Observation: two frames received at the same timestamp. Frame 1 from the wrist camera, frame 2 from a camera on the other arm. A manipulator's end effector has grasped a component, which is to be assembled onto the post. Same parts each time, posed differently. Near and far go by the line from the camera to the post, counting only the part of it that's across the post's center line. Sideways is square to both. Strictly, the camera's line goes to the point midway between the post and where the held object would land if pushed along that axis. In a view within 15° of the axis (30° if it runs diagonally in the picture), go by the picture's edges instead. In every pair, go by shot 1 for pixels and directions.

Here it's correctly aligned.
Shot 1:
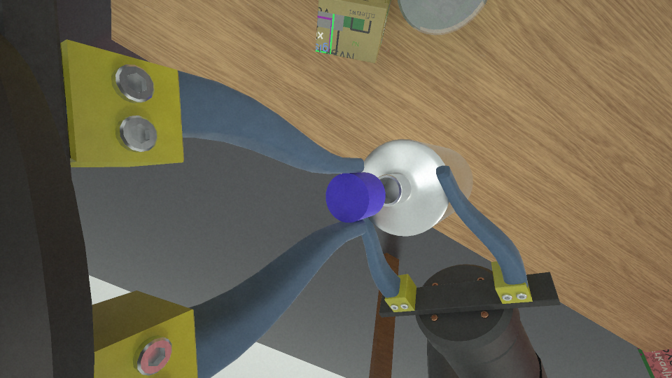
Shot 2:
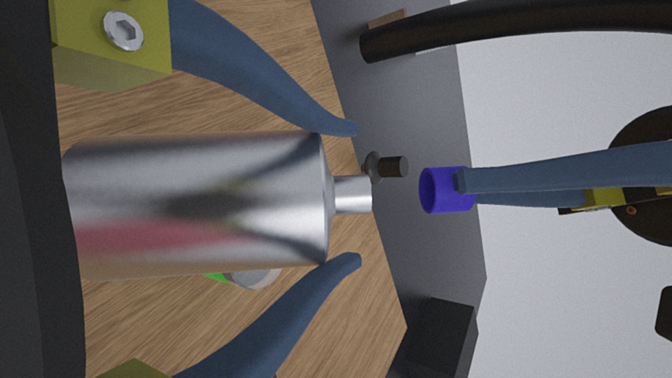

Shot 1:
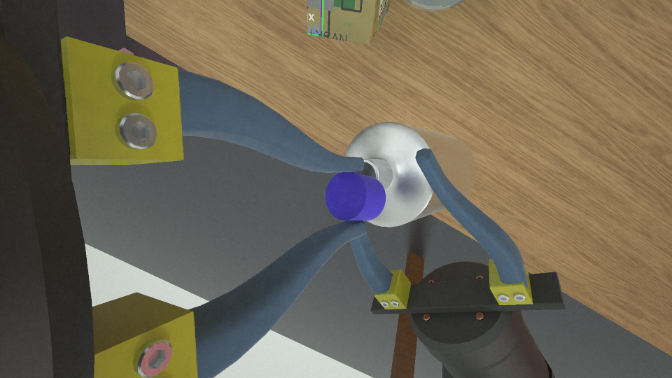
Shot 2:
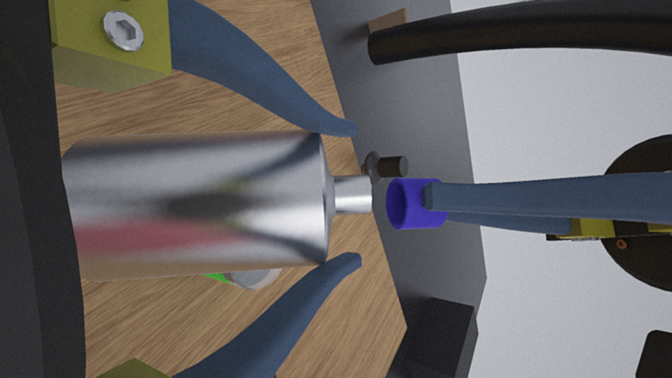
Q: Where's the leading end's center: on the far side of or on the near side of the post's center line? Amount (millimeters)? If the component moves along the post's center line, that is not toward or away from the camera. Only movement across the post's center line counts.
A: 6 mm to the near side
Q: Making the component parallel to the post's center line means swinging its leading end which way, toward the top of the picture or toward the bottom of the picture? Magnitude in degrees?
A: 9.3° up
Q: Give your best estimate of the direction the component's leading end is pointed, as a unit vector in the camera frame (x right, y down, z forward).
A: [0.59, 0.10, 0.80]

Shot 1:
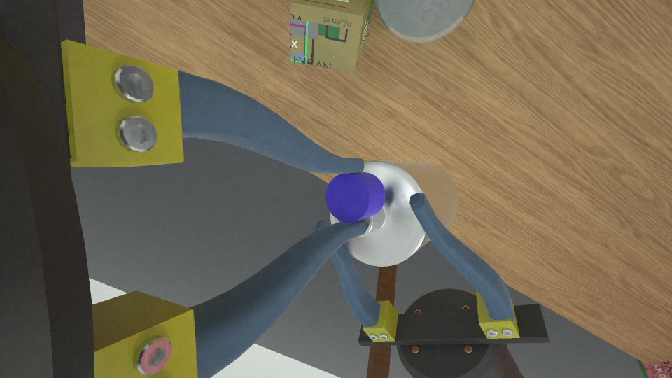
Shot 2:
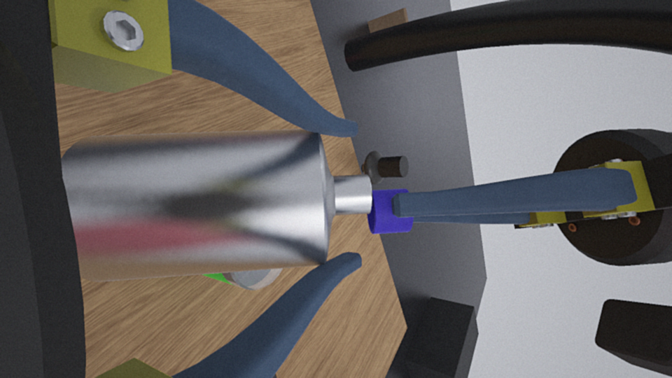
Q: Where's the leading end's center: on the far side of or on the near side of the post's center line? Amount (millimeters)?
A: 10 mm to the near side
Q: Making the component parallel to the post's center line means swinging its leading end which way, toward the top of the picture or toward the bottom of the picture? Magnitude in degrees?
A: 0.0°
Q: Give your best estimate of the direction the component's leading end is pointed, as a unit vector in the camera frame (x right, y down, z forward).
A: [0.52, -0.07, 0.85]

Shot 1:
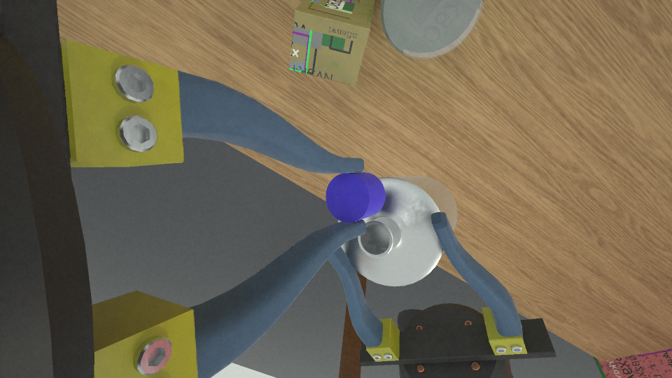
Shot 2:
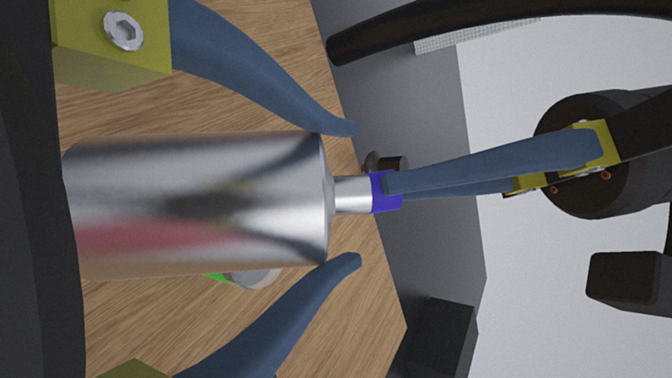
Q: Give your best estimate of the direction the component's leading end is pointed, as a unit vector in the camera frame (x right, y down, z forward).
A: [0.52, -0.07, 0.85]

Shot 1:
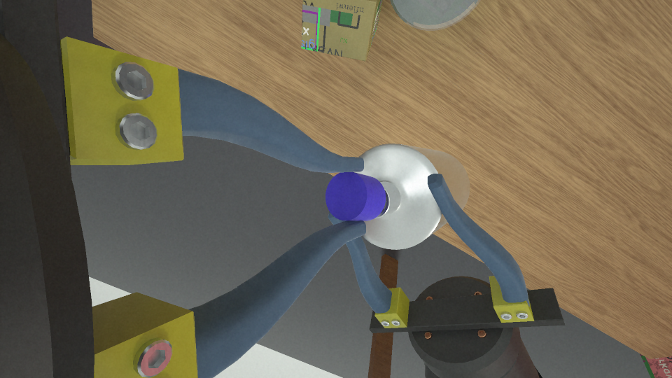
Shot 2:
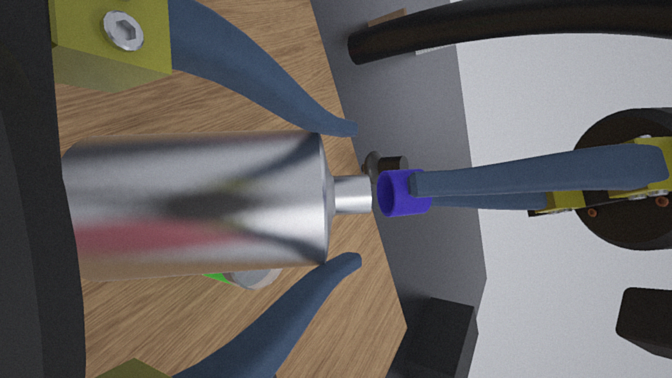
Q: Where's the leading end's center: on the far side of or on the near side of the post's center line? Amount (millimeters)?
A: 1 mm to the near side
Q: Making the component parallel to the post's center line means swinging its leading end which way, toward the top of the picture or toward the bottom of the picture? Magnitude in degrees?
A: 9.5° up
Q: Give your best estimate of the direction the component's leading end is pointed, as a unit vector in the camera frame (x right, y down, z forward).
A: [0.57, 0.09, 0.81]

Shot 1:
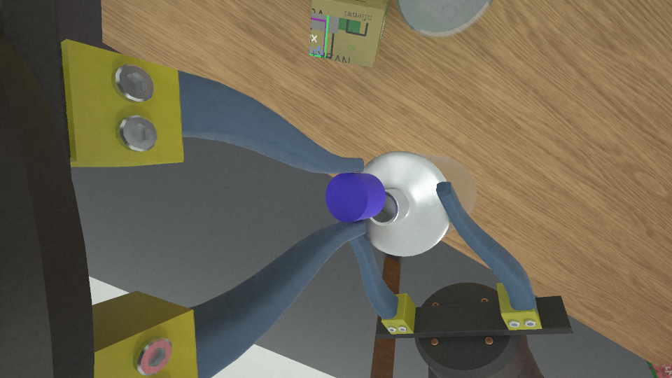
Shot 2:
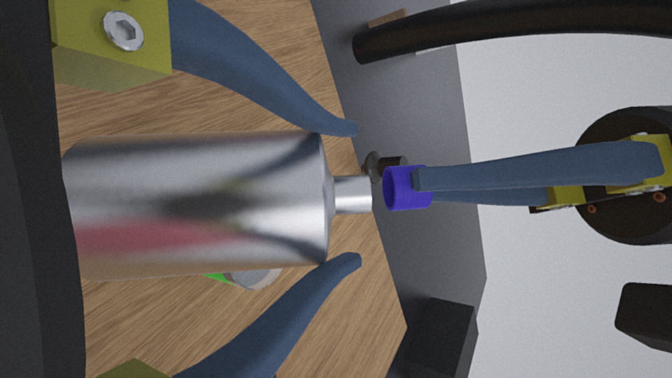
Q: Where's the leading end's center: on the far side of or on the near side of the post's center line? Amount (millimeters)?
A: 2 mm to the far side
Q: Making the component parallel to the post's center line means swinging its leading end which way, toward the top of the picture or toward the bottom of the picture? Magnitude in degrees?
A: 2.2° up
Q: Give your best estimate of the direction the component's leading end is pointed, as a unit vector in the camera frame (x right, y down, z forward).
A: [0.55, -0.02, 0.83]
